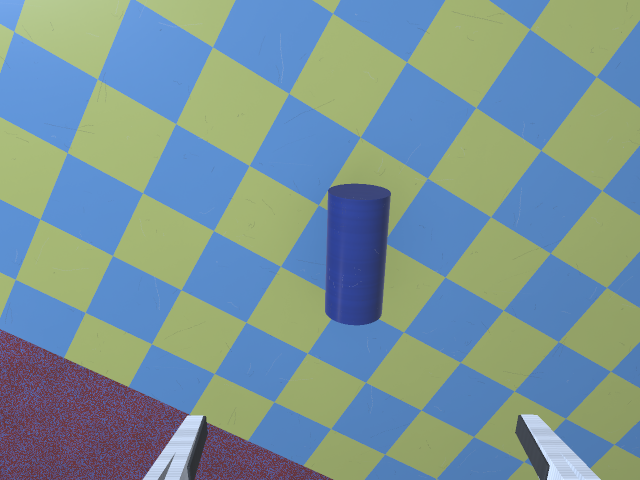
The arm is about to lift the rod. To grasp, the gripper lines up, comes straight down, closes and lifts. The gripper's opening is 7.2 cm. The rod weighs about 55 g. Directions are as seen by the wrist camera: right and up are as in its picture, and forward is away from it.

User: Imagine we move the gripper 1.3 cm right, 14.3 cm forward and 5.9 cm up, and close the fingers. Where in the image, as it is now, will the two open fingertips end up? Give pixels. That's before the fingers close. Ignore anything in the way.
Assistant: (295, 210) and (431, 210)

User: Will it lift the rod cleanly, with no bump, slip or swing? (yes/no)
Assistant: yes

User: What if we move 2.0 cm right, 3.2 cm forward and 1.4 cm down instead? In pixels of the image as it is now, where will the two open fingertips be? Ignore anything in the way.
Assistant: (300, 430) and (540, 429)

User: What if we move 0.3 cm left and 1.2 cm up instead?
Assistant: (196, 372) and (505, 371)

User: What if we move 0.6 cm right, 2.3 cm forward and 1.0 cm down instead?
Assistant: (246, 427) and (502, 426)

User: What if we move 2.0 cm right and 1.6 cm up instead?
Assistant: (293, 355) and (602, 354)

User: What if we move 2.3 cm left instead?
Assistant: (110, 424) and (419, 423)

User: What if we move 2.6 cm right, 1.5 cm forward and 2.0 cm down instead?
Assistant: (318, 477) and (590, 476)

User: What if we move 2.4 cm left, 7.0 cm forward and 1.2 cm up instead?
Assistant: (186, 323) and (377, 322)
